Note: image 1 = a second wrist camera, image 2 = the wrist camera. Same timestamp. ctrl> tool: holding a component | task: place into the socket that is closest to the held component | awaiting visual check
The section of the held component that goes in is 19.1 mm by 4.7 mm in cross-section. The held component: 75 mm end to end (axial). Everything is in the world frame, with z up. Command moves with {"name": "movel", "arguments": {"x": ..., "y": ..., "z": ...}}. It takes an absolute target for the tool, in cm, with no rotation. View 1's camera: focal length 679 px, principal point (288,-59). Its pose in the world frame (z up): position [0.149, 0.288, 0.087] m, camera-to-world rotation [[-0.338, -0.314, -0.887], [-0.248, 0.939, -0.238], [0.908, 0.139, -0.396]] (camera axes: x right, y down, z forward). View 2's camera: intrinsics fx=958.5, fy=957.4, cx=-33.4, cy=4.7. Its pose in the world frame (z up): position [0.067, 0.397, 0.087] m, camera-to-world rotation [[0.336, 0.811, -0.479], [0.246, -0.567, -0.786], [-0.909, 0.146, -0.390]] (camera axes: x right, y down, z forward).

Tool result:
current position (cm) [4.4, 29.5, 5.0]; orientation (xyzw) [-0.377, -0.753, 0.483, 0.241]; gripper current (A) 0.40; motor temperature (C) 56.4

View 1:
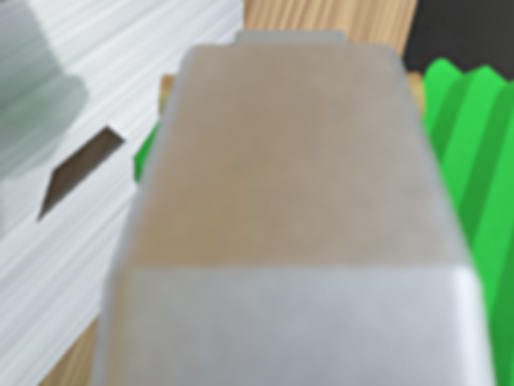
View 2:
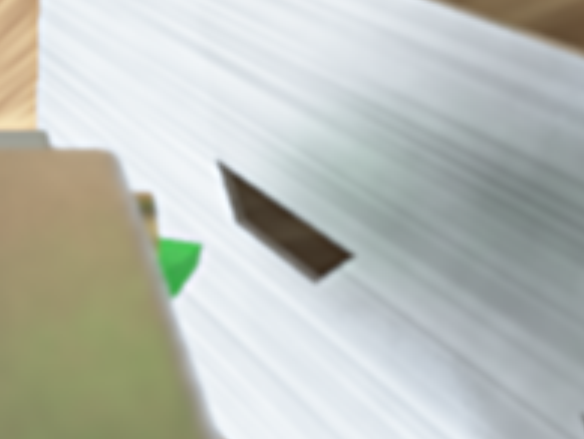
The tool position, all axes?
[4.4, 29.5, 5.0]

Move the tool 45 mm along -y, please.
{"name": "movel", "arguments": {"x": 4.4, "y": 25.0, "z": 5.0}}

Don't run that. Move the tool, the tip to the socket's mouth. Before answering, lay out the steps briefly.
Now at [4.4, 29.5, 5.0]
Move by [0.2, 0.6, -1.0]
x: 4.4 + 0.2 = 4.6
y: 29.5 + 0.6 = 30.1
z: 5.0 - 1.0 = 4.0
So: {"name": "movel", "arguments": {"x": 4.6, "y": 30.1, "z": 4.0}}

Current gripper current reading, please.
0.40 A
